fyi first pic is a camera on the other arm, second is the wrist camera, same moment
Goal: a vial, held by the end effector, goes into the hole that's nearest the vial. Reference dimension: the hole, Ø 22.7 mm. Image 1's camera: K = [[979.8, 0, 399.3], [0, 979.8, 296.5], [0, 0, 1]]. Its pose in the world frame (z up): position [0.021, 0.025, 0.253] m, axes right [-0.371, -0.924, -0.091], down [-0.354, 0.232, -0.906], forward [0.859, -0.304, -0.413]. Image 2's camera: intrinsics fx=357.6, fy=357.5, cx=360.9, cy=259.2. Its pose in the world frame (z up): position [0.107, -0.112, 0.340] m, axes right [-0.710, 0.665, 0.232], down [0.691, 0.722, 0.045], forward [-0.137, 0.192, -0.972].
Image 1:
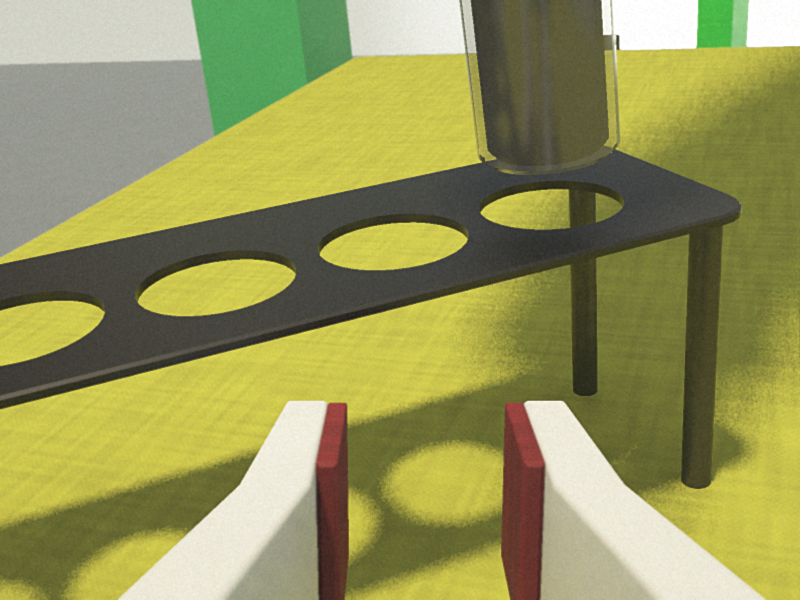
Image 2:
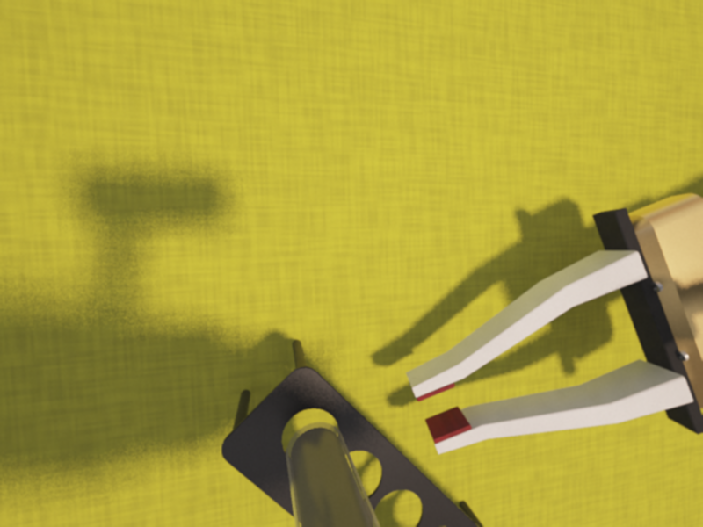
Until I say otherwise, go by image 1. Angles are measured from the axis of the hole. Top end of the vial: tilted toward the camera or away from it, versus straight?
Toward
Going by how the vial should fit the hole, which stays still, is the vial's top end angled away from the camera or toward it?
The top end is angled 2 degrees toward the camera.
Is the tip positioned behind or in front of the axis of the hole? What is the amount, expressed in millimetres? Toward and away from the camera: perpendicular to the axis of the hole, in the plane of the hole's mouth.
in front, 0.8 mm
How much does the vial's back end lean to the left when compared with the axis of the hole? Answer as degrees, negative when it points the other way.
3
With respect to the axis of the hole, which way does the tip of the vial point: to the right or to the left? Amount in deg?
right, 3 deg
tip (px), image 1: (548, 151)
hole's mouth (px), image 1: (550, 203)
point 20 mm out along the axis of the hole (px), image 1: (546, 77)
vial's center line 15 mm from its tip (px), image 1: (540, 54)
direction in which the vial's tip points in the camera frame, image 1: [0.15, 0.88, 0.44]
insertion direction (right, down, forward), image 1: [0.09, 0.91, 0.41]
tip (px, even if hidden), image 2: (315, 448)
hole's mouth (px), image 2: (310, 436)
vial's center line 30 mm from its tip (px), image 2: (331, 508)
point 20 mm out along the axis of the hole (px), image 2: (316, 467)
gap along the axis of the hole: 8.7 mm
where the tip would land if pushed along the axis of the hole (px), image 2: (313, 436)
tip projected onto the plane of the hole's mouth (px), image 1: (549, 205)
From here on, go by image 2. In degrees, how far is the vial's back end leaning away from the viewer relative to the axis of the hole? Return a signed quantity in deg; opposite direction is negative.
3
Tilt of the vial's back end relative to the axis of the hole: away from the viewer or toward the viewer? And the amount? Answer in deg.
away, 3 deg
